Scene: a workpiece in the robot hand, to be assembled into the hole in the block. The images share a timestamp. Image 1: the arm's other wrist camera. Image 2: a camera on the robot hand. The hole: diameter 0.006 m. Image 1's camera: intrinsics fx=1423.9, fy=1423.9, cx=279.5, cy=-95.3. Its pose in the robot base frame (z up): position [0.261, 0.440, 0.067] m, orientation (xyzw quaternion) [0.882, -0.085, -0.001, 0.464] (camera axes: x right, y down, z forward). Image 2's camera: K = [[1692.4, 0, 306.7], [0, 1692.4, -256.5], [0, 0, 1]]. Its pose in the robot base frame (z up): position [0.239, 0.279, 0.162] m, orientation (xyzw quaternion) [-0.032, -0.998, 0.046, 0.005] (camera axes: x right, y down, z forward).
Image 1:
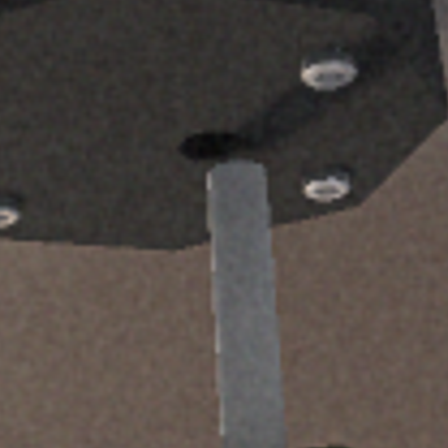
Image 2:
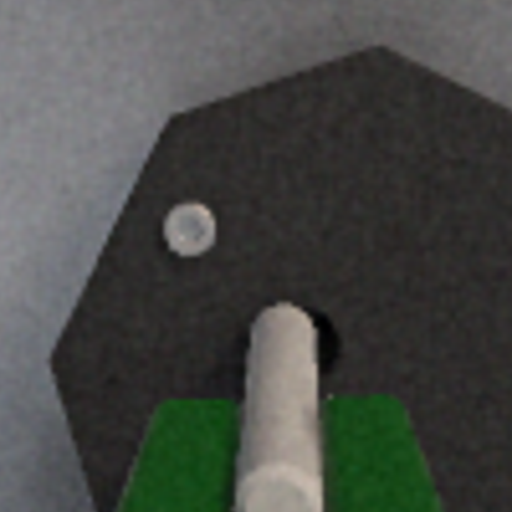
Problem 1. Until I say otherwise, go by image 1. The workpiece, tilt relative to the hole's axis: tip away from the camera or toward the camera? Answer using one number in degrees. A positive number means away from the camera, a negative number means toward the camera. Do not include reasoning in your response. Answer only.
0.0

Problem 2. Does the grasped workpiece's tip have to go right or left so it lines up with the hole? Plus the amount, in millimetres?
2 mm left

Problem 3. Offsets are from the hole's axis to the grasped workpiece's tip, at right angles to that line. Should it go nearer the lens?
Yes
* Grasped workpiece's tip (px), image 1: (235, 166)
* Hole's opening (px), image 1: (212, 146)
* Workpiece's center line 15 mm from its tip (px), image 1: (246, 322)
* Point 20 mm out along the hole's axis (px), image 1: (224, 357)
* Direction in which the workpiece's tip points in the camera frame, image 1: [-0.08, -0.82, 0.57]
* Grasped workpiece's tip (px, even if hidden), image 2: (283, 335)
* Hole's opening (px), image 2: (305, 346)
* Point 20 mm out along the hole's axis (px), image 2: (307, 415)
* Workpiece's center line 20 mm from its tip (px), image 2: (281, 403)
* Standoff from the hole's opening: 2 mm
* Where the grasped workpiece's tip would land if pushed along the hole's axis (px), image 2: (283, 330)
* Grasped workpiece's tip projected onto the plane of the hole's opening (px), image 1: (234, 150)

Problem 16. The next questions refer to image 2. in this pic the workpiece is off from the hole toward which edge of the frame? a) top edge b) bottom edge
a

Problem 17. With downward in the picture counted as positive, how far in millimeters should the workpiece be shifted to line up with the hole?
+1 mm
